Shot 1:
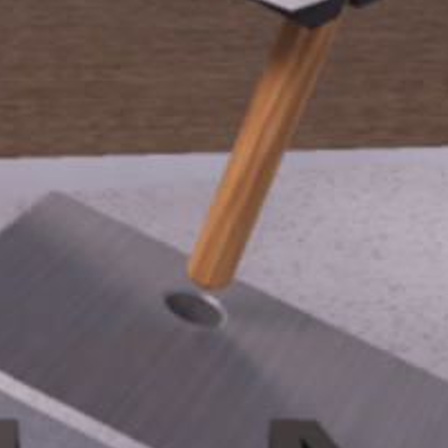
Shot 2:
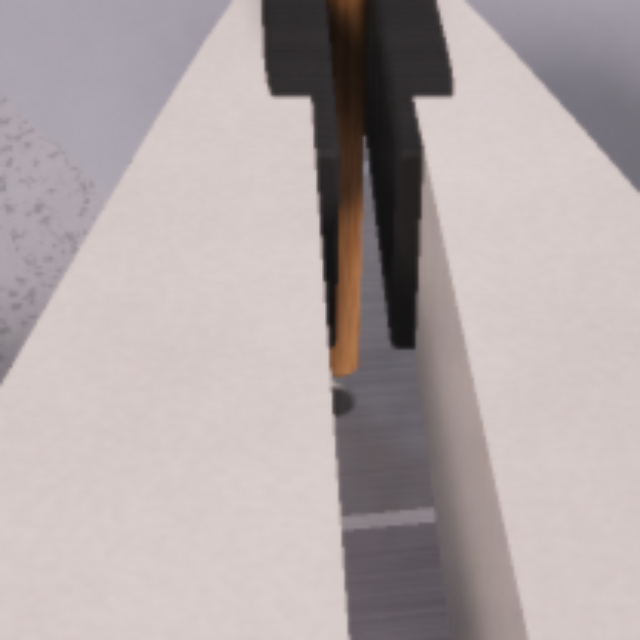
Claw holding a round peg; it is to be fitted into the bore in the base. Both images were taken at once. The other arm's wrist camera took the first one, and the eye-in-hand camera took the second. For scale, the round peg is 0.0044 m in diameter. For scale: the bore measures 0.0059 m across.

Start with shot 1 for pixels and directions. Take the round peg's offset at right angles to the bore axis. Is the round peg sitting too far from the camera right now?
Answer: No
